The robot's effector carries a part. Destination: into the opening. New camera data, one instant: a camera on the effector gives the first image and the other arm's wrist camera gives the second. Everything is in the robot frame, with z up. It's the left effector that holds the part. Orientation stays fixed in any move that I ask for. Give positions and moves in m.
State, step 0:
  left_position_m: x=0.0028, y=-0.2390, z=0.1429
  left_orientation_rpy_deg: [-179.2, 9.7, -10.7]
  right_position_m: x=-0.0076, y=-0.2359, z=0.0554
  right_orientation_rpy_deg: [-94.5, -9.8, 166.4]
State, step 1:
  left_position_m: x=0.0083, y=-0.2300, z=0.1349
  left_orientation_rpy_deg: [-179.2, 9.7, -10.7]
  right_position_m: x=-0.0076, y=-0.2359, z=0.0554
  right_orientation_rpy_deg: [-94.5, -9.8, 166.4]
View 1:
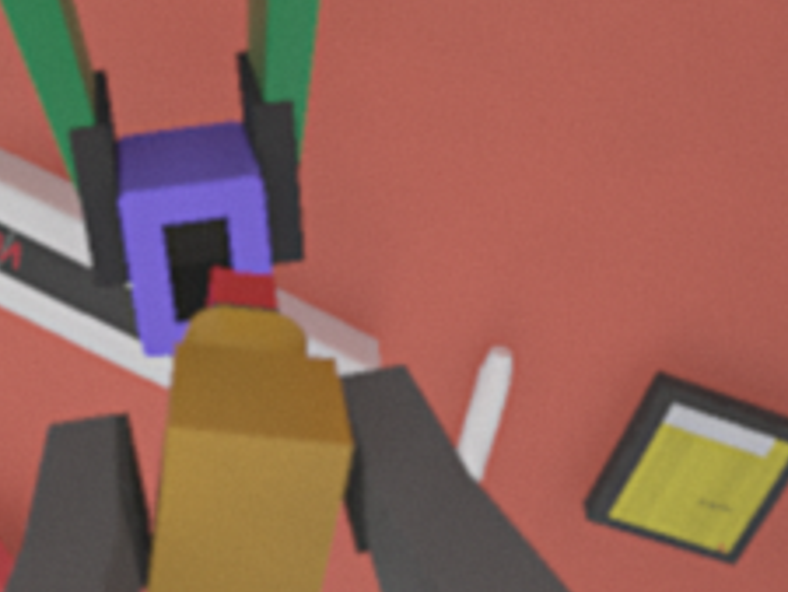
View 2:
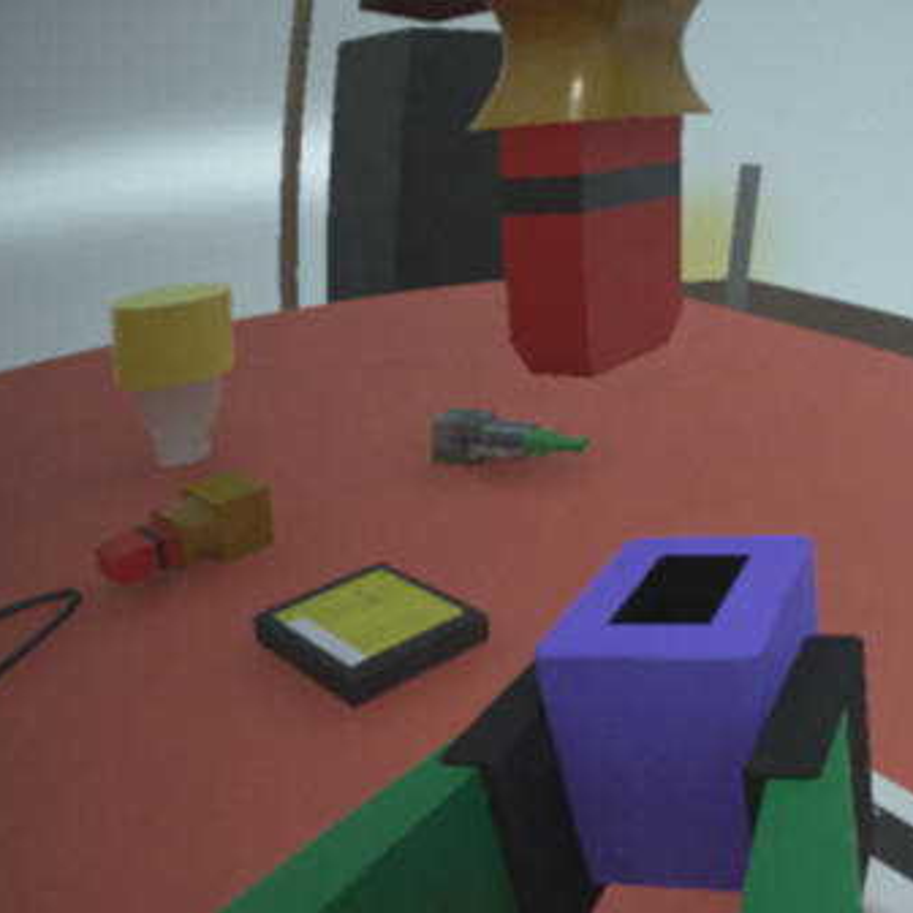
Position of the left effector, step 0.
x=0.0028, y=-0.2390, z=0.1429
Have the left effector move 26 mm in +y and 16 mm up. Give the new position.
x=0.0083, y=-0.2040, z=0.1509
